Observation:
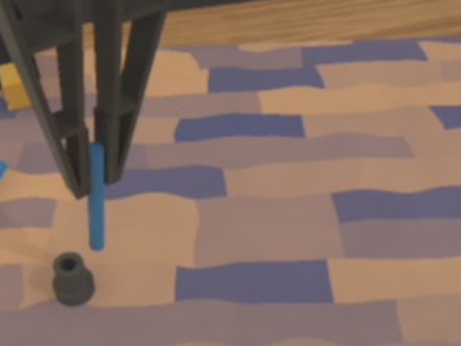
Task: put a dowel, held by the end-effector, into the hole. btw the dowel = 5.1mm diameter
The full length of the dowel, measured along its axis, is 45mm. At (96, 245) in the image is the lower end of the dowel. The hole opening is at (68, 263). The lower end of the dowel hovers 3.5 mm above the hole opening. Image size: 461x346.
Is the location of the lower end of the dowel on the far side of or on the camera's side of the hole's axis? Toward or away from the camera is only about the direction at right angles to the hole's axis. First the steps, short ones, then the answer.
Tip at (96, 245), hole at (68, 263)
Gap along the axis ≈ 3.5 mm
Pushed straight in, it lands at (98, 251)
Its miss has a component of 4.0 px away from the camera
Scale that way ≈ 2.37 px/mm
Offset = 4.0 / 2.37 = 1.7 mm
So: Far side
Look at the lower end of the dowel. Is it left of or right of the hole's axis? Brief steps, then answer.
Tip at (96, 245), hole at (68, 263)
Gap along the axis ≈ 3.5 mm
Pushed straight in, it lands at (98, 251)
Its miss has a component of 32.2 px right
Scale that way ≈ 3.05 px/mm
Offset = 32.2 / 3.05 = 10.6 mm
So: Right
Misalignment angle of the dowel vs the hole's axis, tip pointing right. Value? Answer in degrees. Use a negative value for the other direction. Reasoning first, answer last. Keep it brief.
Tip at (96, 245)
30 mm back along its center line: (95, 185)
If it were straight, that would be at (84, 181)
The difference has a component of 9.8 px right
At about 3.43 px/mm, that's 9.8 / 3.43 = 2.9 mm
Its back end leans asin(2.9 / 30) = 6° that way, so its tip points left
So: -6
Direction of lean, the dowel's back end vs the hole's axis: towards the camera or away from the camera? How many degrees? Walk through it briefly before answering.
Tip at (96, 245)
30 mm back along its center line: (95, 185)
If it were straight, that would be at (84, 181)
The difference has a component of 5.5 px towards the camera
At about 2.42 px/mm, that's 5.5 / 2.42 = 2.3 mm
Its back end leans asin(2.3 / 30) = 4° that way, so its tip points away from the camera
So: 4° towards
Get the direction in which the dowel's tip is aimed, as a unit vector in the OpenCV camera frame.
[-0.06, 0.64, 0.77]
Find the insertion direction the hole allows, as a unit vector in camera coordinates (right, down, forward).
[0.05, 0.67, 0.74]
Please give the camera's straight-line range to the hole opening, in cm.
20.9 cm
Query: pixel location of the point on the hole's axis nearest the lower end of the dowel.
(66, 256)
